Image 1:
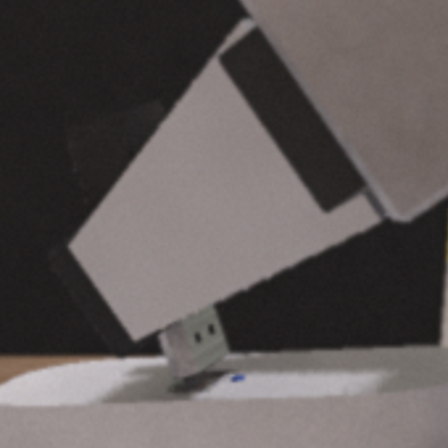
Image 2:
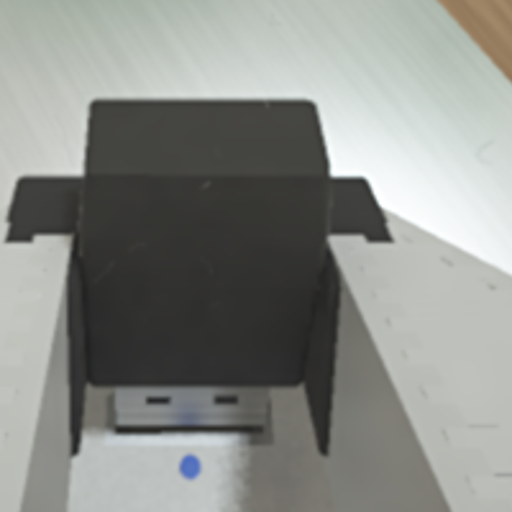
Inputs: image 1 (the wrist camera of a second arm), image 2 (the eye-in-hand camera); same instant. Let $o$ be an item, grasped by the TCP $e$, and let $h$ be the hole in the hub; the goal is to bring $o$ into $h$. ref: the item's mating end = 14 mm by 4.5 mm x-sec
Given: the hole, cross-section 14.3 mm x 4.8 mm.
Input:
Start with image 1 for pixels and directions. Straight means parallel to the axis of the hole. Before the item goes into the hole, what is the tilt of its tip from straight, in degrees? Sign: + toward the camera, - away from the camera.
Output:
+5°

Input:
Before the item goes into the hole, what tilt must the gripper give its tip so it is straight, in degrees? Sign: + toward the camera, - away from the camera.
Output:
-5°

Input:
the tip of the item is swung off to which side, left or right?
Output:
right

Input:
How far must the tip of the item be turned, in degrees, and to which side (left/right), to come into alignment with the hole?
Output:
14 degrees, left
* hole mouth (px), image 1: (200, 381)
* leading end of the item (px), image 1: (200, 368)
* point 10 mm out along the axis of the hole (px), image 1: (194, 307)
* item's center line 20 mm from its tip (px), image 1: (151, 226)
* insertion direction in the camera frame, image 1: [0.11, 0.96, 0.27]
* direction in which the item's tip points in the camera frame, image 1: [0.33, 0.93, 0.16]
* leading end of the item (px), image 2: (189, 402)
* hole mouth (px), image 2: (188, 407)
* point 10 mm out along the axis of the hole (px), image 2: (192, 374)
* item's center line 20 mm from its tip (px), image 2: (197, 268)
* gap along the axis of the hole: 1.8 mm
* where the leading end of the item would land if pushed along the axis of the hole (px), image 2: (189, 408)
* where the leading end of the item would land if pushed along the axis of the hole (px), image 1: (201, 381)

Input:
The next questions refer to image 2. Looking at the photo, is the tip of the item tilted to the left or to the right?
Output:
To the right.

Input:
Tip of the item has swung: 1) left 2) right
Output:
2
